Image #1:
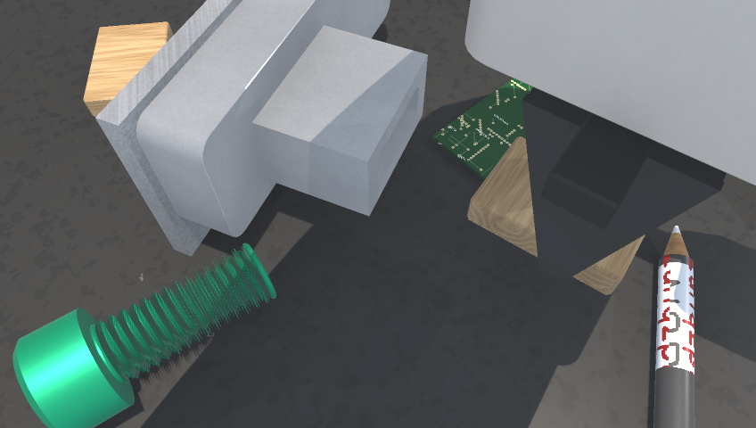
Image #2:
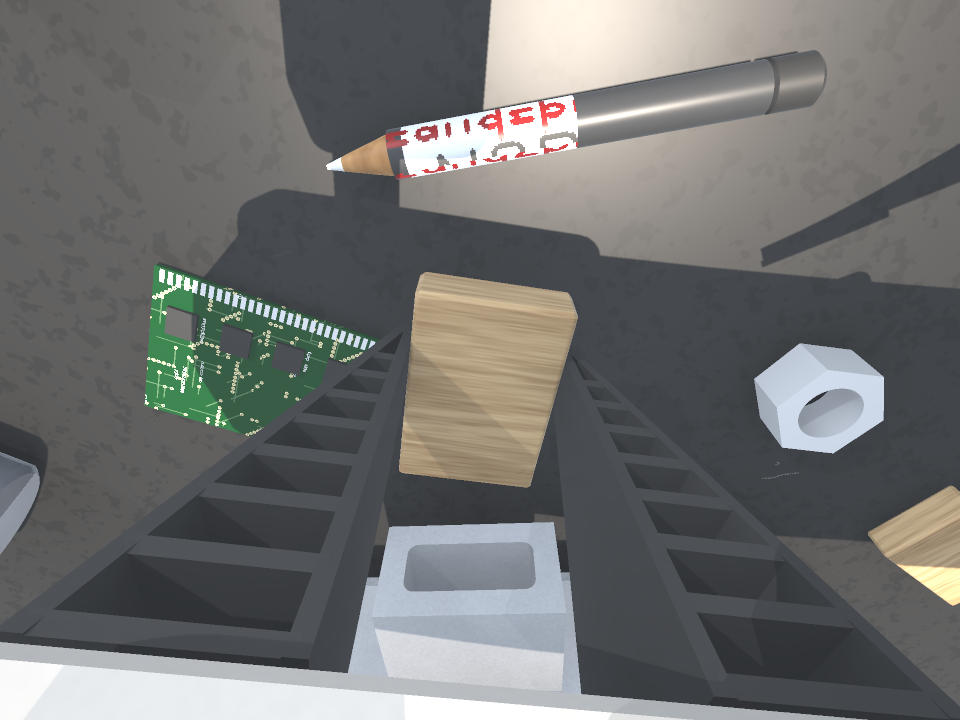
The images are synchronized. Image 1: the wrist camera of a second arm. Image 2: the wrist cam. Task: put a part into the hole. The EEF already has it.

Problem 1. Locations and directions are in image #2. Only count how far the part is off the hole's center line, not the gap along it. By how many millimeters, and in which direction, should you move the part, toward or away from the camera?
3.6 mm toward the camera

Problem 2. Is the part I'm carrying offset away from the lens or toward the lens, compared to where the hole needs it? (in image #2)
It's offset away from the lens.

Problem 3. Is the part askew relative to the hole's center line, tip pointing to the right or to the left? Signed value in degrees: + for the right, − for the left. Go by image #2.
-12

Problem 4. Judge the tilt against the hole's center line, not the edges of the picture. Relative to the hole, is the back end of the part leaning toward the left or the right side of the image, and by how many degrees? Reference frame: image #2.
Toward the right side, 12 degrees

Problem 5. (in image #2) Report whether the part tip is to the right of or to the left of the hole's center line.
right

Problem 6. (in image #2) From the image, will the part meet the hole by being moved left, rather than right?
Yes

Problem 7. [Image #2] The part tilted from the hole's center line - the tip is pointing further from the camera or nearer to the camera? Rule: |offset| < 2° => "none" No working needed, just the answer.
none

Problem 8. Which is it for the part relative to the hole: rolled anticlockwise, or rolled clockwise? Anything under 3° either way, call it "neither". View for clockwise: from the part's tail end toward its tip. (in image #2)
neither

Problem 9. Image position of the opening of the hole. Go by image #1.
x=398, y=135

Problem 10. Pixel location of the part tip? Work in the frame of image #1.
x=492, y=175

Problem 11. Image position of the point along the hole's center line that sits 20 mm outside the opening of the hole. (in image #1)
x=460, y=155

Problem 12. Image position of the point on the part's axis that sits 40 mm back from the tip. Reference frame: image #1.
x=619, y=241

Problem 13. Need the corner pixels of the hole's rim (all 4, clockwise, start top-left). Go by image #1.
x=419, y=83, x=416, y=114, x=377, y=188, x=377, y=159

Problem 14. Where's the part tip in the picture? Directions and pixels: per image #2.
x=465, y=466

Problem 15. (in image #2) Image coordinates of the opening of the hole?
x=469, y=565

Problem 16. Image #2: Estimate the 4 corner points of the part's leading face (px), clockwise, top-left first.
x=407, y=447, x=523, y=461, x=525, y=487, x=402, y=472

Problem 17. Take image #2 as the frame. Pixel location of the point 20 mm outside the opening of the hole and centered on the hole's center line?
x=464, y=511

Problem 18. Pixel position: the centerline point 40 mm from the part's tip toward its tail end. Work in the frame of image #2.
x=493, y=313

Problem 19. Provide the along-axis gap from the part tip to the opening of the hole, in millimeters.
30.8 mm

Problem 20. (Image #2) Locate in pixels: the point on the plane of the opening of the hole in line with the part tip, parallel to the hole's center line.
x=473, y=553

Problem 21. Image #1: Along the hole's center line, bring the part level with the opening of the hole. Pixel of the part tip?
x=397, y=145
